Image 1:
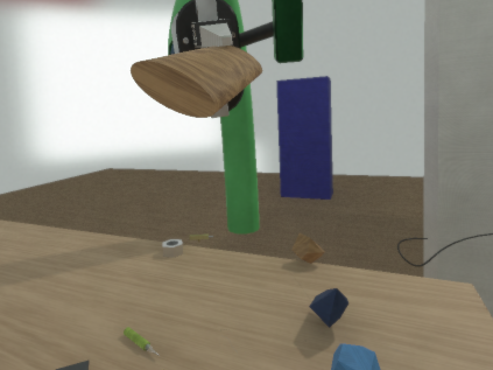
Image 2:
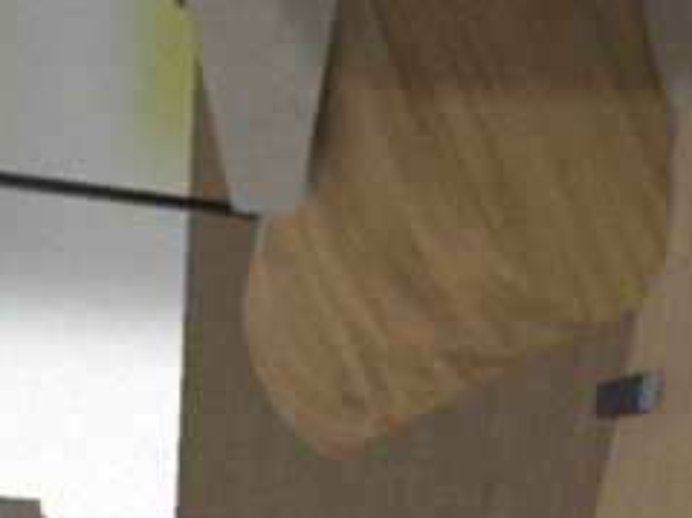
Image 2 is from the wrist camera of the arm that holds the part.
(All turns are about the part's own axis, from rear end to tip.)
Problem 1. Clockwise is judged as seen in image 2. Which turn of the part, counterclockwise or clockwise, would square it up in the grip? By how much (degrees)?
Clockwise, 31°

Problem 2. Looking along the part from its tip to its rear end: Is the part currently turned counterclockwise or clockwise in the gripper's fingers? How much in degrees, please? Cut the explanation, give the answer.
Clockwise, 31°

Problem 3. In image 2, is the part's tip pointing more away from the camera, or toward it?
Away

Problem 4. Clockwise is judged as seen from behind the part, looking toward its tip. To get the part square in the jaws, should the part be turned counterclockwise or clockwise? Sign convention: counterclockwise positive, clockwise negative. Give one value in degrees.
-31

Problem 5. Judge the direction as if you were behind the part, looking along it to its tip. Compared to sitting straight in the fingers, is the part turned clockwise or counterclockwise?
Counterclockwise
